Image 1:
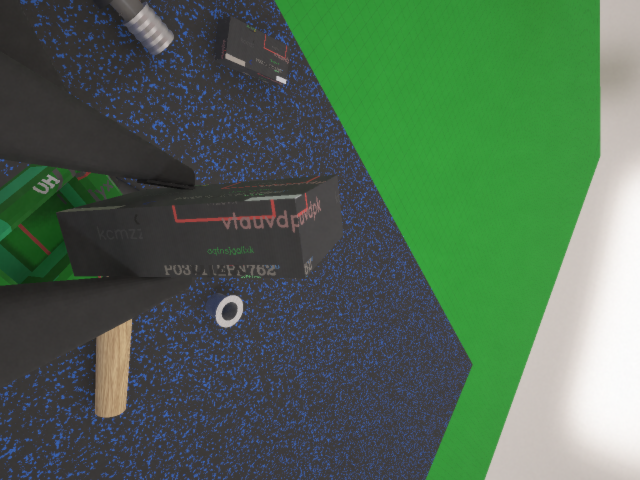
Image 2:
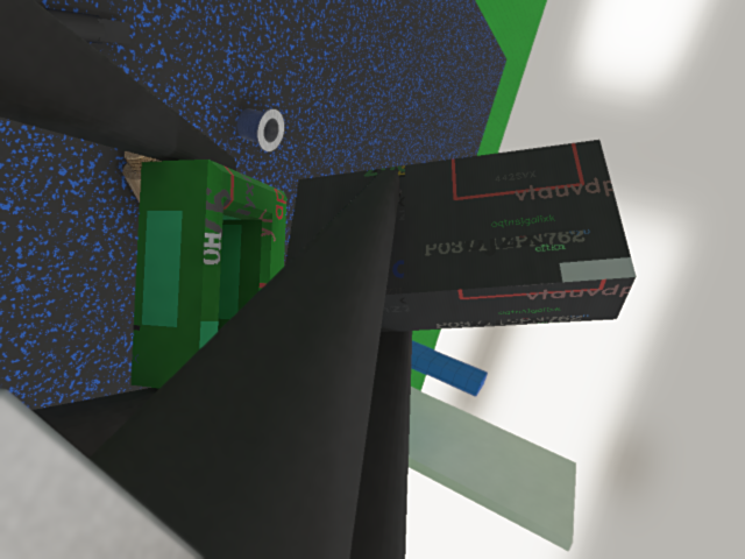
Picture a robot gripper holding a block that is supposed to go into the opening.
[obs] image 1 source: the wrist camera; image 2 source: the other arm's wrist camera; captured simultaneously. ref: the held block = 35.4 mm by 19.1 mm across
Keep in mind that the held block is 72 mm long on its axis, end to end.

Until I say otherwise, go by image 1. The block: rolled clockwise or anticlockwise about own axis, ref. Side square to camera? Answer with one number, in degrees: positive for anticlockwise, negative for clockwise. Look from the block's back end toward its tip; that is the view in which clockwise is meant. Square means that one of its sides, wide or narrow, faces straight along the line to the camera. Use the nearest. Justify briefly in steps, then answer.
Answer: Across its tip, its midline runs from (105, 199) to (119, 256)
Square to the camera, that would run from (110, 198) to (114, 257)
So it's rolled about 14° anticlockwise
So: +14
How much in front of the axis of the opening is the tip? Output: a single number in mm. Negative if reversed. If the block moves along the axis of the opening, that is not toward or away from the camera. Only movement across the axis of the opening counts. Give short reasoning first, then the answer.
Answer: Image 1: tip at (112, 228), opening at (60, 235)
Image 2: tip at (303, 257), opening at (246, 285)
Let g be the gap along the axis, d the offset away from image 1's camera, and s the offset downward in image 1
s ≈ -2.7 mm
In image 1 it looks 14.2 mm out along the axis: 0.54 g + 0.84 d + 0.01 s = 14.2
In image 2 it looks 13.6 mm out along the axis: 0.86 g + 0.36 d + 0.36 s = 13.6
Solving: g = 13.5 mm, d = 8.3 mm
So: -8.3
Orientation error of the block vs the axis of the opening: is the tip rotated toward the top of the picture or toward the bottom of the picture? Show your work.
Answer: Tip at (112, 228)
50 mm back along its center line: (250, 222)
If it were straight, that would be at (239, 231)
The difference has a component of 9.3 px toward the top of the picture
At about 3.6 px/mm, that's 9.3 / 3.6 = 2.6 mm
Its back end leans asin(2.6 / 50) = 3° that way, so its tip points toward the bottom of the picture
So: down
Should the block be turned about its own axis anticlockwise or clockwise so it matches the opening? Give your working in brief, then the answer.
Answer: Across its tip, its midline runs from (105, 199) to (119, 256)
Matched to the opening, that would run from (94, 206) to (128, 248)
So it's rolled about 28° clockwise
So: anticlockwise
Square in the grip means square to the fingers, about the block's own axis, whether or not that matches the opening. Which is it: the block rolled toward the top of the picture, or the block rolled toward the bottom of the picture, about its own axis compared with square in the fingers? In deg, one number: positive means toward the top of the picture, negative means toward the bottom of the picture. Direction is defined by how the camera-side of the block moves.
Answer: -17
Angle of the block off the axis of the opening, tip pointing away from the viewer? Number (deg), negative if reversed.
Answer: -6
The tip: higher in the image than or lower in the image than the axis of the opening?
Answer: higher
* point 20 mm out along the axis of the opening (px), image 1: (102, 236)
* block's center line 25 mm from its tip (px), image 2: (400, 248)
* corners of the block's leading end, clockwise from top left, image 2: (298, 179), (322, 223), (308, 336), (278, 302)
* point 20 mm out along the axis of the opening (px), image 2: (320, 288)
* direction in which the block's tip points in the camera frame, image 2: [-0.97, 0.08, 0.23]
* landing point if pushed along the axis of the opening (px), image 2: (256, 256)
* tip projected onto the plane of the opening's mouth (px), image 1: (84, 227)
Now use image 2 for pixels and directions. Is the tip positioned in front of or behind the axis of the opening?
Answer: behind
